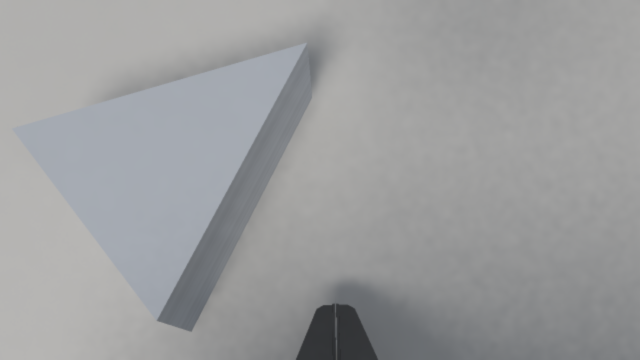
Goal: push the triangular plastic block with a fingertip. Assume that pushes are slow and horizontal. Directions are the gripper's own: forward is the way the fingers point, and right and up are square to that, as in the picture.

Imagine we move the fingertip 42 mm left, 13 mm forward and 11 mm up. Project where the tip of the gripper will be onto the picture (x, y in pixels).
(157, 240)

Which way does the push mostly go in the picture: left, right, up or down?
left

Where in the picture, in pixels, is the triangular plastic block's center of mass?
(178, 175)

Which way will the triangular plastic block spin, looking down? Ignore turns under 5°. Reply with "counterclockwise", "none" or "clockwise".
clockwise

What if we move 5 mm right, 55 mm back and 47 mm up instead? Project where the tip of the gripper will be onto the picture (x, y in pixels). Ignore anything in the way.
(393, 342)
